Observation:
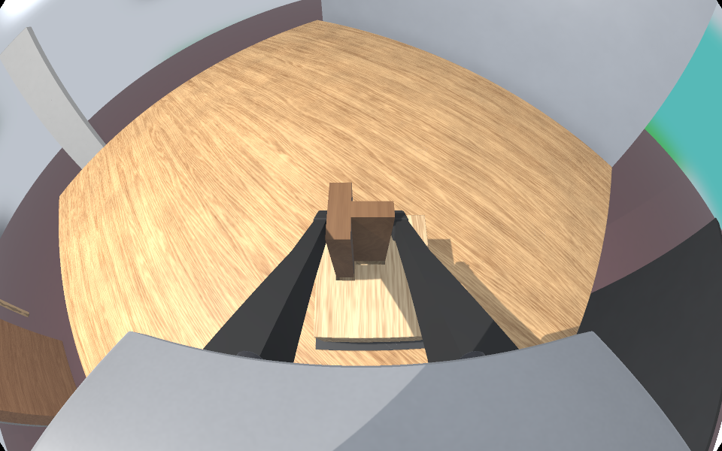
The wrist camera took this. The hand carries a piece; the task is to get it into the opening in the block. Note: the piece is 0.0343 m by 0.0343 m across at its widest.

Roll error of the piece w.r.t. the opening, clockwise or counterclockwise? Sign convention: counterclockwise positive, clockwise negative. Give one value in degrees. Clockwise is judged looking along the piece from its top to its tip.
0

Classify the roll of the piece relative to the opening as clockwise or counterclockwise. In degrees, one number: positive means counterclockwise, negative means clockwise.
0

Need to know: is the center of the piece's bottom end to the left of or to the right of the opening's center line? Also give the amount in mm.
Right, 0.3 mm

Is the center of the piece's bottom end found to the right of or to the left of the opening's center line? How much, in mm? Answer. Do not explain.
Right, 0.3 mm
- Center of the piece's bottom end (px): (361, 254)
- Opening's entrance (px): (360, 257)
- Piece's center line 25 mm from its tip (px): (361, 239)
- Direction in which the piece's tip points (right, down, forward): [0.00, 0.48, 0.88]
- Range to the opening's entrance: 19.6 cm
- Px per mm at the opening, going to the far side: 1.2
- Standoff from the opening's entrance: 7.5 mm
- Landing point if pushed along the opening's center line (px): (361, 258)
